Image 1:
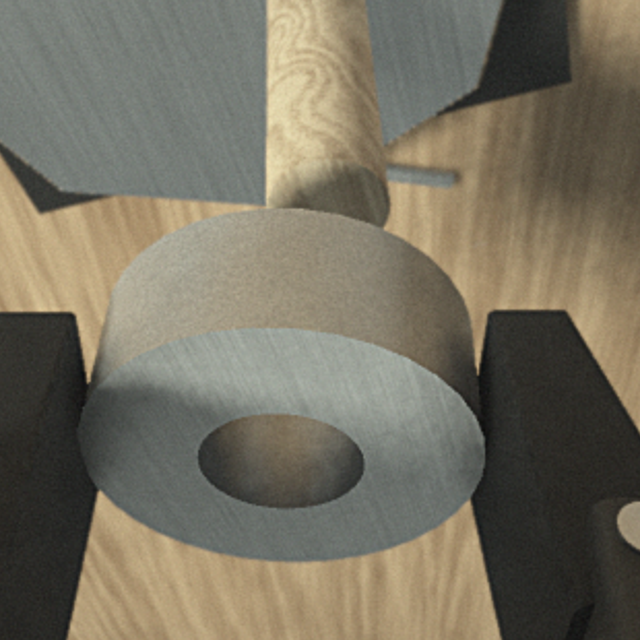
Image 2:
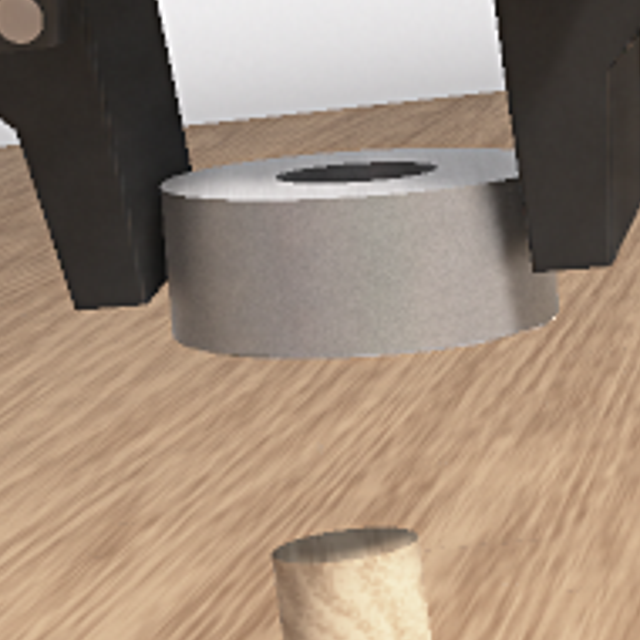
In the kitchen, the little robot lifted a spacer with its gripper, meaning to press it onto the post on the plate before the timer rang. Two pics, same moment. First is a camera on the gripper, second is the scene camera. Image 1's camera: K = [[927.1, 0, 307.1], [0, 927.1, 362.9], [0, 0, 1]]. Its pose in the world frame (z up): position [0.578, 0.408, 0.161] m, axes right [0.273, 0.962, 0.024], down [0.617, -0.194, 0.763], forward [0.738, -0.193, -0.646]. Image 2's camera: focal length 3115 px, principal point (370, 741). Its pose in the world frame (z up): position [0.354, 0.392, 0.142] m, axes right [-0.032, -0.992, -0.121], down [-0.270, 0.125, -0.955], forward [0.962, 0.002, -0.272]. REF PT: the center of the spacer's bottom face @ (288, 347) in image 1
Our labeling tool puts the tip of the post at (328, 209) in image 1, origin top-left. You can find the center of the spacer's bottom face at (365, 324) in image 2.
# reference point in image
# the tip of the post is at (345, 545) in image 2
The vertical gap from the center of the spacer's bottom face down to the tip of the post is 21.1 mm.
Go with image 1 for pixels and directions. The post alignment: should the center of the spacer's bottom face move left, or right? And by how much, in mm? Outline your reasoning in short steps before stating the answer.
Leading end at (288, 347), post at (328, 209)
Gap along the axis ≈ 21.1 mm
Pushed straight on, it lands at (286, 208)
Its miss has a component of 41.7 px left
Scale that way ≈ 8.72 px/mm
Offset = 41.7 / 8.72 = 4.8 mm
Final answer: right, 4.8 mm

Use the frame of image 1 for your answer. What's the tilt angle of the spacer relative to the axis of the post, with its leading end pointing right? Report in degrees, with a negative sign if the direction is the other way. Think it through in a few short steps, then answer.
Leading end at (288, 347)
10 mm back along its center line: (283, 427)
If it were straight, that would be at (290, 428)
The difference has a component of 6.6 px left
At about 10.77 px/mm, that's 6.6 / 10.77 = 0.6 mm
Its tail end leans asin(0.6 / 10) = 3° that way, so its leading end points right
Final answer: 3

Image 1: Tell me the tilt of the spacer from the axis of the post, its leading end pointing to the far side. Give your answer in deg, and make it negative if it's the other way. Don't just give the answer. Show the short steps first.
Leading end at (288, 347)
10 mm back along its center line: (283, 427)
If it were straight, that would be at (290, 428)
The difference has a component of 0.3 px to the near side
At about 6.4 px/mm, that's 0.3 / 6.4 = 0.0 mm
Its tail end leans asin(0.0 / 10) = 0° that way
Final answer: 0
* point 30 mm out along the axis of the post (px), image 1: (341, 419)
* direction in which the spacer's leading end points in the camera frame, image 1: [0.04, -0.76, 0.65]
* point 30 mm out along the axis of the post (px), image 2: (305, 232)
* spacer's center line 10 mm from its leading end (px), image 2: (359, 216)
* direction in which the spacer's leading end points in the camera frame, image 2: [0.06, 0.95, 0.29]
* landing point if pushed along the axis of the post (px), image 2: (392, 542)
